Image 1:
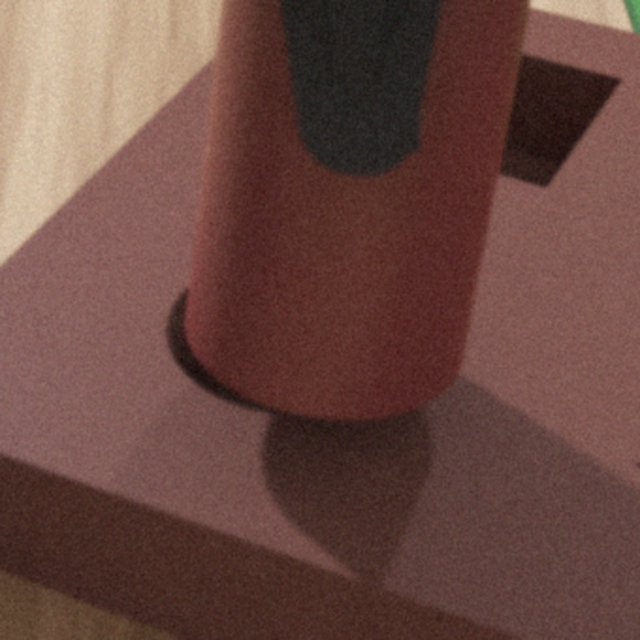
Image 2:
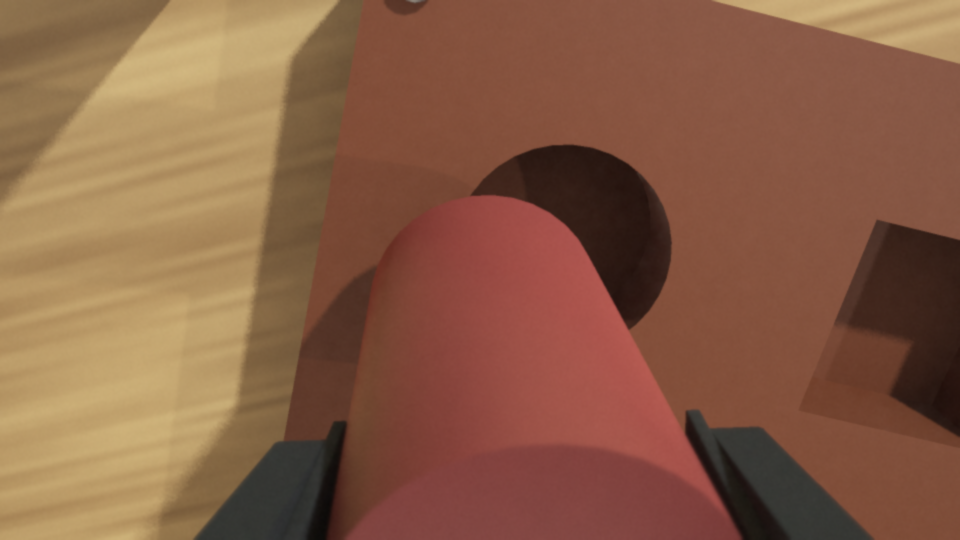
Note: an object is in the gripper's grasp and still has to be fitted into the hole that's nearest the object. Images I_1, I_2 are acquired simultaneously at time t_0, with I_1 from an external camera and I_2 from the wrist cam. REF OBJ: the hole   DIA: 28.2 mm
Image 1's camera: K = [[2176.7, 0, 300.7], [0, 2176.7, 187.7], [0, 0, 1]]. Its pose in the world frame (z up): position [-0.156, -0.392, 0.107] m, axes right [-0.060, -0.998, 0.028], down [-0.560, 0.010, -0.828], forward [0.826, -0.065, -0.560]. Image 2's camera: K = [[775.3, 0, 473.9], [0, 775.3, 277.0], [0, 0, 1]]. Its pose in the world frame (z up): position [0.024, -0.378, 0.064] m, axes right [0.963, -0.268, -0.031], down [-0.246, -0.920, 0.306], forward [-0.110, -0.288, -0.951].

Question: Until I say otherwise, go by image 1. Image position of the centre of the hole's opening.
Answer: (300, 329)
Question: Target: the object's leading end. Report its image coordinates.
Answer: (324, 335)
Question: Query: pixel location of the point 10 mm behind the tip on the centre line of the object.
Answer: (337, 250)
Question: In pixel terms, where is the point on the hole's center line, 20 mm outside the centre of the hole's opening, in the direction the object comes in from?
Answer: (305, 171)
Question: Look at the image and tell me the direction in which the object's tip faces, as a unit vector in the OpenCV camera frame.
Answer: [-0.12, 0.86, 0.50]
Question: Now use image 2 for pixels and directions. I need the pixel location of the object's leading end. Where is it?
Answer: (484, 304)
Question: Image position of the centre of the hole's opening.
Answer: (562, 253)
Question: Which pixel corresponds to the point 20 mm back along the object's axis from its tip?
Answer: (497, 387)
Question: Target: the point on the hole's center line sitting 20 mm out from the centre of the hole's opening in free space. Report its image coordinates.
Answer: (576, 306)
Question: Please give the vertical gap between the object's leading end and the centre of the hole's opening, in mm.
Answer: 7.6
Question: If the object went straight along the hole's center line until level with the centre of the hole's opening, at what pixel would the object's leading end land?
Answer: (485, 285)
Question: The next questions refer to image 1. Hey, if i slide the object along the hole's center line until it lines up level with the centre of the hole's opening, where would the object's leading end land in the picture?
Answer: (322, 394)
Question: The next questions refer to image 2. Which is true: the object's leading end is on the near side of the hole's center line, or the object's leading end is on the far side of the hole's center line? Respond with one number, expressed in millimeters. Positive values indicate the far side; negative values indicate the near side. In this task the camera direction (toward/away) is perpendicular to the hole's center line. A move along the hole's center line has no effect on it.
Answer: 3.2
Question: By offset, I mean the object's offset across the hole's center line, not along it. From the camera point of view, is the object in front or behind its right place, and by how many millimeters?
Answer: Behind, 3.2 mm
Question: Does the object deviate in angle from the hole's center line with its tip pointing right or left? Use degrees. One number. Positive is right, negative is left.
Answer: -4
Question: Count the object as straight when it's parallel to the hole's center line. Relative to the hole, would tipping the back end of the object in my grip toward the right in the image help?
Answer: No
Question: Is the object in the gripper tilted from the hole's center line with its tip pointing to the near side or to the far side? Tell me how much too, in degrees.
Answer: 5 deg to the near side
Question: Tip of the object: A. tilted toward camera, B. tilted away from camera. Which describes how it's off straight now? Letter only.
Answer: A
